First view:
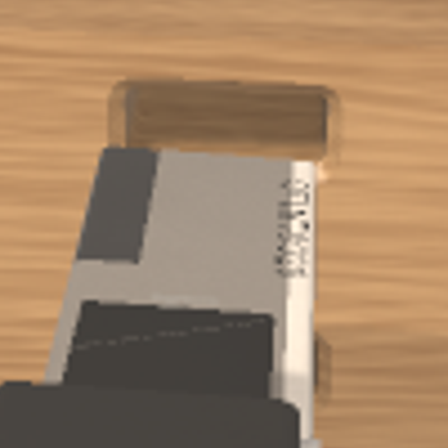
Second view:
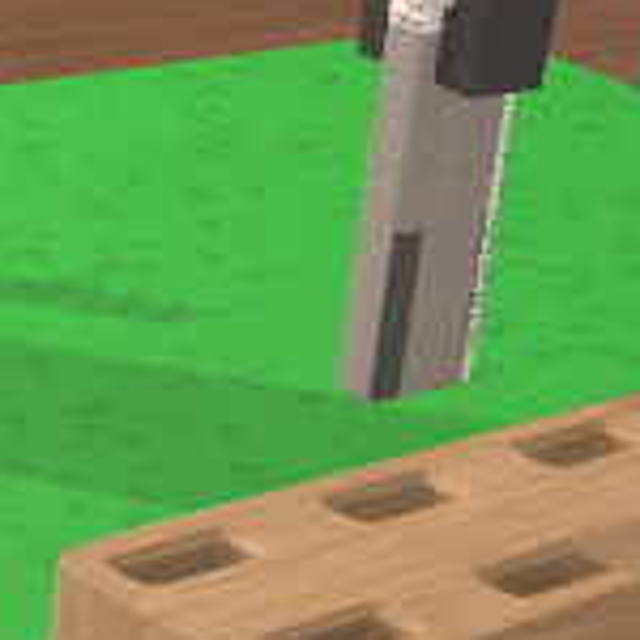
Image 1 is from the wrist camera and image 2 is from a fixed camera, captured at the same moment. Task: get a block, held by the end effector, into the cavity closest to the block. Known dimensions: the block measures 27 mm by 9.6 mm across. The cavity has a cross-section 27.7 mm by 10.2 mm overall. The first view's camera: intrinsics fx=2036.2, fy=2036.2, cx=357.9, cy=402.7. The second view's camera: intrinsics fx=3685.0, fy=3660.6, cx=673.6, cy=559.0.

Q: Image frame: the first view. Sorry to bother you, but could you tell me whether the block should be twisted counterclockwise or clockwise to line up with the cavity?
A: Counterclockwise
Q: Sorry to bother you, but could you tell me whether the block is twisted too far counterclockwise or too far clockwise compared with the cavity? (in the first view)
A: Clockwise
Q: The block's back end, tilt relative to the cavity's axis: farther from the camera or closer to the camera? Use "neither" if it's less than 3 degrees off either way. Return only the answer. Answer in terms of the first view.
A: neither
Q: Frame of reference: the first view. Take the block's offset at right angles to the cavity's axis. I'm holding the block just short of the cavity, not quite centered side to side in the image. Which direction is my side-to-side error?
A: Leftward.
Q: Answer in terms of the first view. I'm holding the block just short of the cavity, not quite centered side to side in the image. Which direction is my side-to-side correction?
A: Rightward.
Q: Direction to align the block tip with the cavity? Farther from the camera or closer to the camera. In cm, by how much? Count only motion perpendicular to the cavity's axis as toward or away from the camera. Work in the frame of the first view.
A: farther, 0.1 cm
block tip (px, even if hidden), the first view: (207, 185)
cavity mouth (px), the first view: (225, 130)
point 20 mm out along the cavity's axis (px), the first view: (218, 191)
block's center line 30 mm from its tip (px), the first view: (193, 293)
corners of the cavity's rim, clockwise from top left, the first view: (122, 91), (329, 99), (326, 169), (123, 161)
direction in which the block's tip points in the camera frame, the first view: [-0.01, -0.50, 0.87]
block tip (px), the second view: (402, 386)
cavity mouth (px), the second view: (396, 495)
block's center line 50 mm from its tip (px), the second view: (441, 129)
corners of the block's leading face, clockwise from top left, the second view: (339, 390), (434, 369), (463, 383), (369, 404)
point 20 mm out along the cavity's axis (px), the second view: (411, 397)
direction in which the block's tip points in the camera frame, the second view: [-0.17, 0.91, 0.38]
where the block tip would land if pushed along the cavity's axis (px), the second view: (385, 494)
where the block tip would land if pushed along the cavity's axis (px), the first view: (216, 120)
